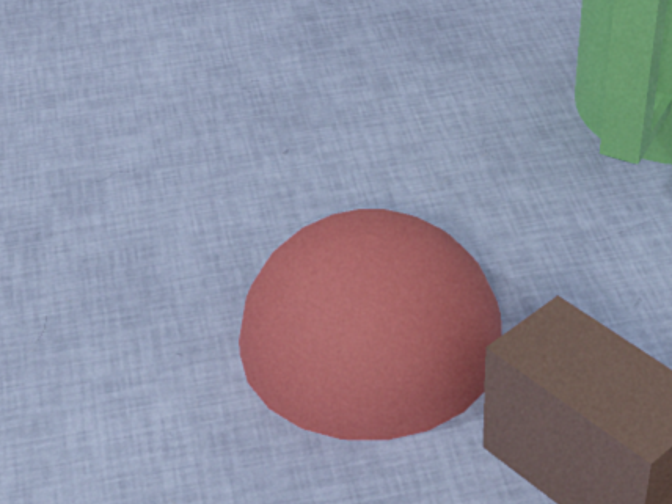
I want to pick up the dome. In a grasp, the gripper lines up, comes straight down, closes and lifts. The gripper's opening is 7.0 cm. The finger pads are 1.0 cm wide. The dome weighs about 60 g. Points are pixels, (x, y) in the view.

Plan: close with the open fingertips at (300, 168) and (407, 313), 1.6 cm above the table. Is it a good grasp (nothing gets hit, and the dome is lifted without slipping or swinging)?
No
